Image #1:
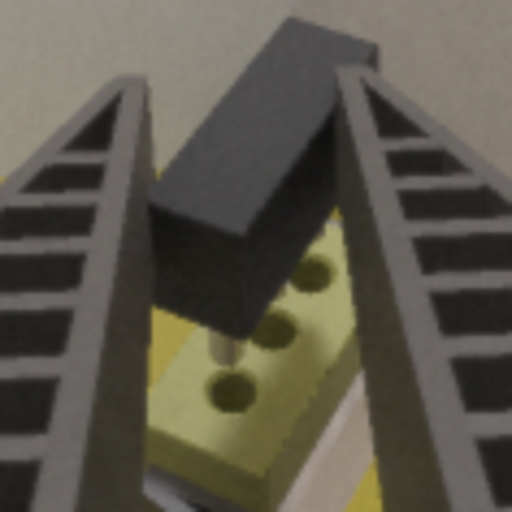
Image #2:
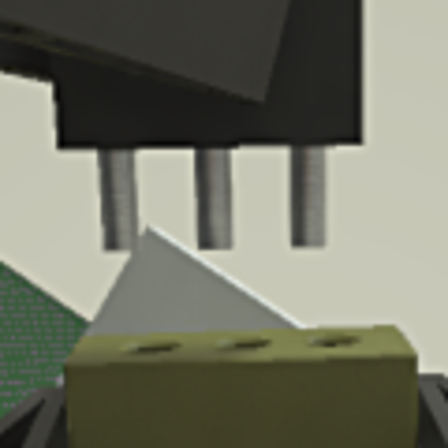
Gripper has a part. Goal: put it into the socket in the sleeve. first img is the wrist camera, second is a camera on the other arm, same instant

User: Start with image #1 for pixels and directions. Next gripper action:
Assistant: Move the part 3.0 mm away from the camera. Then guide it straight in.
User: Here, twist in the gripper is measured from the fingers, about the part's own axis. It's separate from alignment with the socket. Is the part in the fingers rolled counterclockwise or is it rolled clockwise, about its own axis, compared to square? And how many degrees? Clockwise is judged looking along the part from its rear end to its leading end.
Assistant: 30° clockwise
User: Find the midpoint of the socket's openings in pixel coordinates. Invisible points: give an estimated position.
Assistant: (272, 329)
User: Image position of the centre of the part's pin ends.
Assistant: (269, 289)
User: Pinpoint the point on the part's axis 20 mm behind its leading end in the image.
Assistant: (267, 186)
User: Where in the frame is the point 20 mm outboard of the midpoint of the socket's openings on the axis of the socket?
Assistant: (270, 237)
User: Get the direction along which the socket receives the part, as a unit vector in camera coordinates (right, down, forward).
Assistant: [0.00, 0.68, 0.74]
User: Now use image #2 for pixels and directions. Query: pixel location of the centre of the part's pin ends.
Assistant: (215, 248)
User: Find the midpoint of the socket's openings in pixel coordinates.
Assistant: (240, 343)
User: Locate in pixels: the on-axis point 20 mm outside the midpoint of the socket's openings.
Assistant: (234, 188)
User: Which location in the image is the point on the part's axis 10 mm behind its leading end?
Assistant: (212, 168)
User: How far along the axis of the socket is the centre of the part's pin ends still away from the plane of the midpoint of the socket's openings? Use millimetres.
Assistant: 12.7 mm
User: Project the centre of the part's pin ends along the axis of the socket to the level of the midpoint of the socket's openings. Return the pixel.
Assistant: (220, 345)
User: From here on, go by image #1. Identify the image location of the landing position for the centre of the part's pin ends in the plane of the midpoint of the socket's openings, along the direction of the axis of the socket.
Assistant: (271, 346)
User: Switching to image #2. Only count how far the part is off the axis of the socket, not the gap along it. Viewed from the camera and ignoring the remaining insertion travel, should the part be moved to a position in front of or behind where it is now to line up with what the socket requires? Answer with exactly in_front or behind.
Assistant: behind
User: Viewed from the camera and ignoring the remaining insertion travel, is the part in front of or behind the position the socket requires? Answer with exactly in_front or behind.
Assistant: in_front
